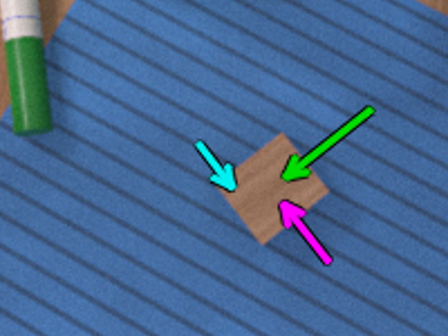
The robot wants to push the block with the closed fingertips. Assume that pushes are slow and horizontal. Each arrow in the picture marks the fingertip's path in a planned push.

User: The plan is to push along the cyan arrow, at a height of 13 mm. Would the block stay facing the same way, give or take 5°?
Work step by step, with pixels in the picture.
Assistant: The push goes from [199, 144] to [231, 186].
In the picture, it goes mostly down.
The center of mass is at [272, 189].
The push's line passes left of the center of mass.
Pushing down, left of the center of mass, turns it counterclockwise.
Answer: No.
